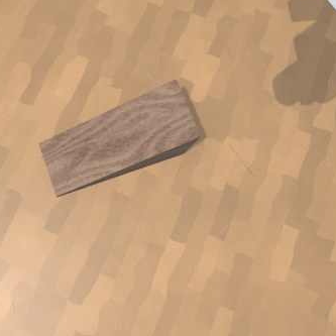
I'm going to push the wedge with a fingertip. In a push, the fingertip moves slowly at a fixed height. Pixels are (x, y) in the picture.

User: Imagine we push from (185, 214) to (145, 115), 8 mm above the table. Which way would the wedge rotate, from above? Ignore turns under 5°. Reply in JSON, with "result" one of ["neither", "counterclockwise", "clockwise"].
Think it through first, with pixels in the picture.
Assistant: In the picture, it goes mostly up.
The center of mass is at (131, 137).
The push's line passes right of the center of mass.
Pushing up, right of the center of mass, turns it counterclockwise.
Answer: {"result": "counterclockwise"}
